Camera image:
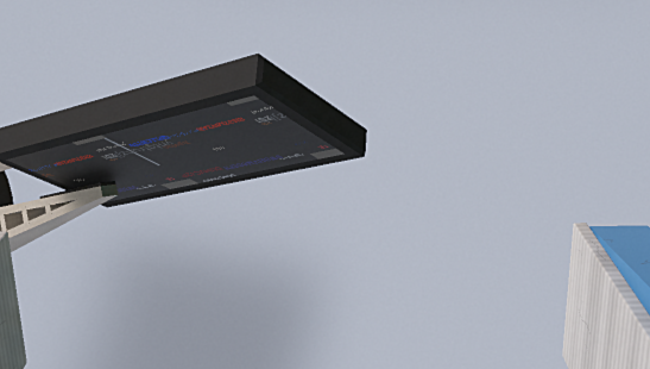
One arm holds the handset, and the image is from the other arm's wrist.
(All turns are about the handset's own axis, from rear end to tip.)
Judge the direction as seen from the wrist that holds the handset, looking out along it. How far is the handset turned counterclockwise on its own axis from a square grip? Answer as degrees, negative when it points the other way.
24.3
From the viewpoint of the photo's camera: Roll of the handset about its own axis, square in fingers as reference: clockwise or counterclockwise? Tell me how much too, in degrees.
Clockwise, 24.3°
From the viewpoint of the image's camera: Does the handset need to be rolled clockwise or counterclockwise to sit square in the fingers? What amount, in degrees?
Counterclockwise, 24.3°
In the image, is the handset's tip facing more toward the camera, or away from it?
Toward
